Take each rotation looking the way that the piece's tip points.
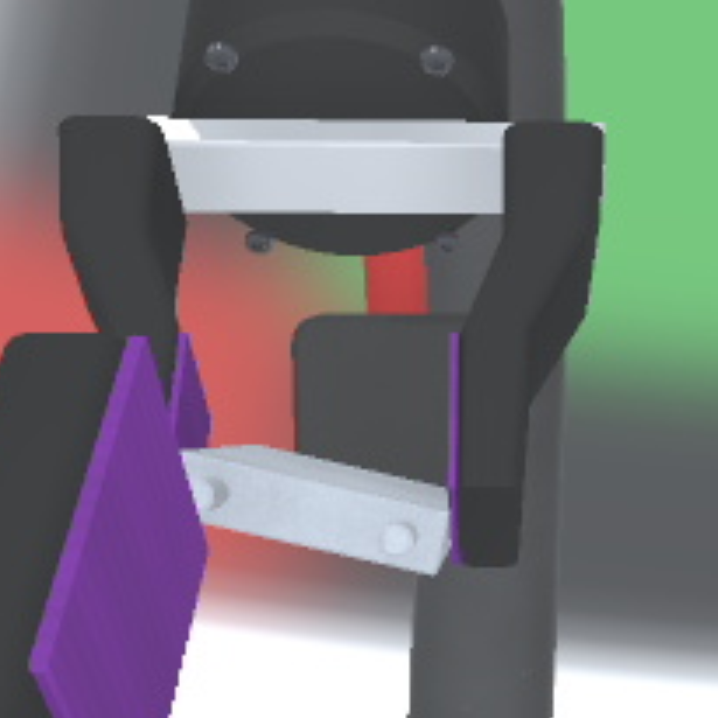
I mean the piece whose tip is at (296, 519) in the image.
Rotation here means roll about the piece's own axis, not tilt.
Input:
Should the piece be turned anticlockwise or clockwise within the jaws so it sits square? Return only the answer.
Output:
clockwise

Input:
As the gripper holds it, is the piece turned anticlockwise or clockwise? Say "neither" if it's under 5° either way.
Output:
anticlockwise
